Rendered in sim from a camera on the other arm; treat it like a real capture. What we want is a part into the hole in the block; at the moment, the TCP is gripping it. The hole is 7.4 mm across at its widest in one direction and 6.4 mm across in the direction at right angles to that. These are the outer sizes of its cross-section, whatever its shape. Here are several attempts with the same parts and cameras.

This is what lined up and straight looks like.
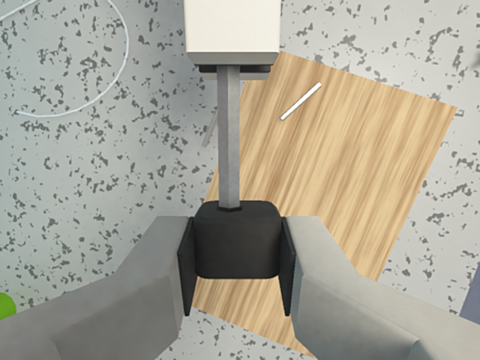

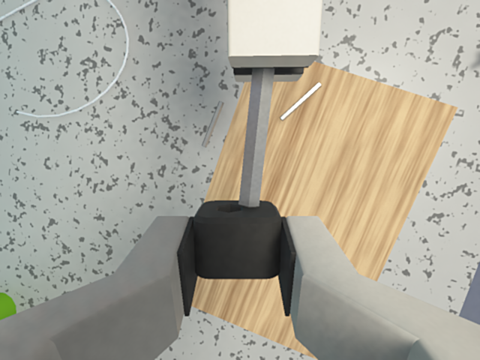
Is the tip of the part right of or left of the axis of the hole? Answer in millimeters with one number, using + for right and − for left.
+5.3

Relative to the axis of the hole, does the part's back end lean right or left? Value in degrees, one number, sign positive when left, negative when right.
-6

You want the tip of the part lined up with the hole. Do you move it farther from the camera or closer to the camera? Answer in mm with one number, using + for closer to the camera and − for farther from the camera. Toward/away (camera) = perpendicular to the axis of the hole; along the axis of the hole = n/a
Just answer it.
+0.1

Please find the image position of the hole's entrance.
(229, 208)

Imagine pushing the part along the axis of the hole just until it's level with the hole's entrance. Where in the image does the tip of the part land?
(248, 207)

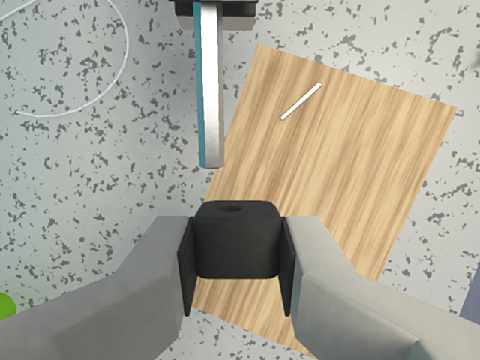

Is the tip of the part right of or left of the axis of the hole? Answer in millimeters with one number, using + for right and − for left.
-4.5

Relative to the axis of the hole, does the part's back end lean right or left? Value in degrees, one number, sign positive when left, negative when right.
0

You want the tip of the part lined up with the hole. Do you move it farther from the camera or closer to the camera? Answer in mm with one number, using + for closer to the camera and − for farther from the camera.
-3.7

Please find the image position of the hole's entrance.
(229, 208)

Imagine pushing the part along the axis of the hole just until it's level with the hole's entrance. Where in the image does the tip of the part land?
(213, 212)

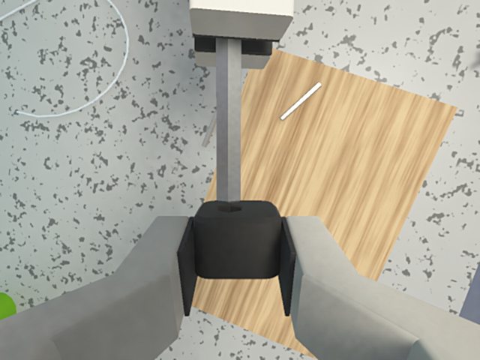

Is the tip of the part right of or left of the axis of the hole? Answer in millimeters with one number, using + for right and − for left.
-0.1

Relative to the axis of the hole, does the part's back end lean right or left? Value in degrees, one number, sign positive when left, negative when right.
0

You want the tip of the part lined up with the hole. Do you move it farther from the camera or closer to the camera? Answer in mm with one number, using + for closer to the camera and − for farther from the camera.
-9.5

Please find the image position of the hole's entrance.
(229, 208)

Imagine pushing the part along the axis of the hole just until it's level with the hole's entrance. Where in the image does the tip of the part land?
(229, 219)

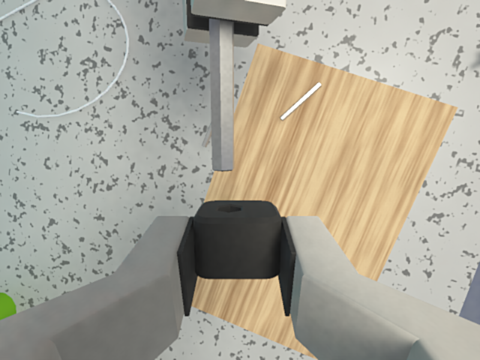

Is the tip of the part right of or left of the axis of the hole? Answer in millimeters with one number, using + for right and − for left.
-1.6

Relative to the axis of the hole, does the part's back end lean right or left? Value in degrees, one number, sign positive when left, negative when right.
0

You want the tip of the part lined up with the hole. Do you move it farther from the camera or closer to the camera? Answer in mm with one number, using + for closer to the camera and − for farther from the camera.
+0.2

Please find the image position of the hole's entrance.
(229, 208)

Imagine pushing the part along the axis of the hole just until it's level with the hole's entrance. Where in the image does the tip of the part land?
(223, 207)
